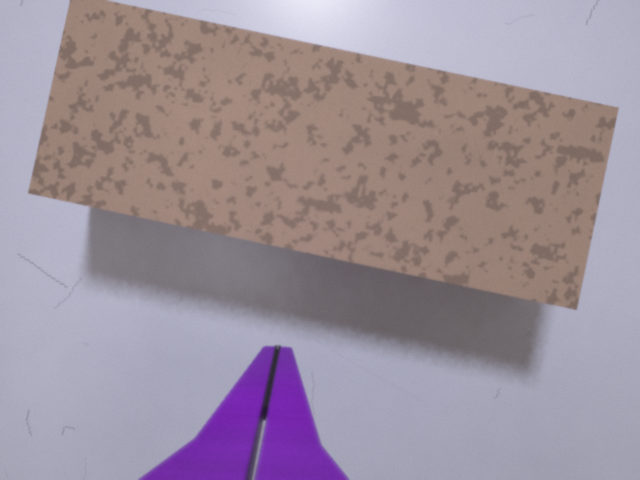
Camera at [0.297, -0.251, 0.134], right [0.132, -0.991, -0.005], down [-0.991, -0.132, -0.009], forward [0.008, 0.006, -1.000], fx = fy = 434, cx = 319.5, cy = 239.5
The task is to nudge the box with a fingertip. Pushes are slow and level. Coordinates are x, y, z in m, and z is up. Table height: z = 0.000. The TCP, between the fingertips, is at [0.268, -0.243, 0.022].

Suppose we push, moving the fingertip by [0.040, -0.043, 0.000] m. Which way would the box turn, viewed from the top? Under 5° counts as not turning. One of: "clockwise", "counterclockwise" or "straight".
counterclockwise
